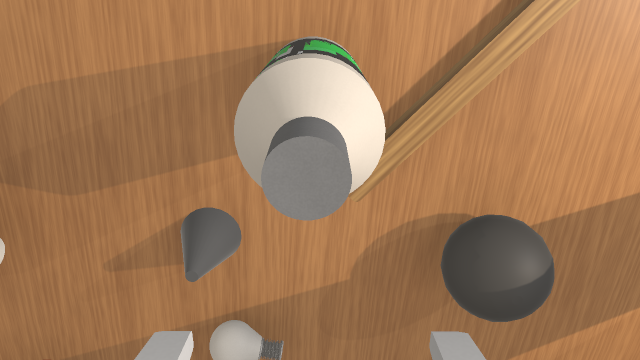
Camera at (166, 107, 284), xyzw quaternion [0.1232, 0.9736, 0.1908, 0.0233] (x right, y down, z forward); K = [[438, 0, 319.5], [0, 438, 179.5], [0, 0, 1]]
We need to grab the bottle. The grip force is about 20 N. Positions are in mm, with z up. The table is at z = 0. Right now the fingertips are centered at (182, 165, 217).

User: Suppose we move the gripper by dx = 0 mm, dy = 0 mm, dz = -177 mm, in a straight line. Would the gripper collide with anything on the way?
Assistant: Yes.
